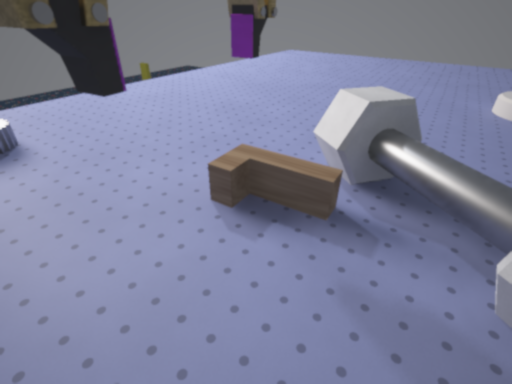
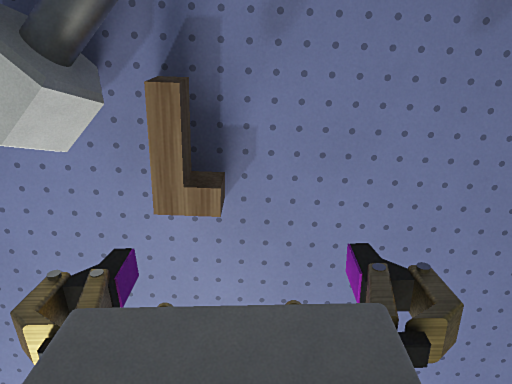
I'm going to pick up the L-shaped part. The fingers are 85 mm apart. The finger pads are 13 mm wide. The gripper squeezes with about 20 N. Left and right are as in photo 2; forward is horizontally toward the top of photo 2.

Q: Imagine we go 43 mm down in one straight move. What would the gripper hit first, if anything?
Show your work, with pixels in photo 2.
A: Path of the gripper's tip: (241, 259) to (245, 213)
Height above the table: 81 mm to 37 mm
Nothing is in the way.
Answer: Nothing
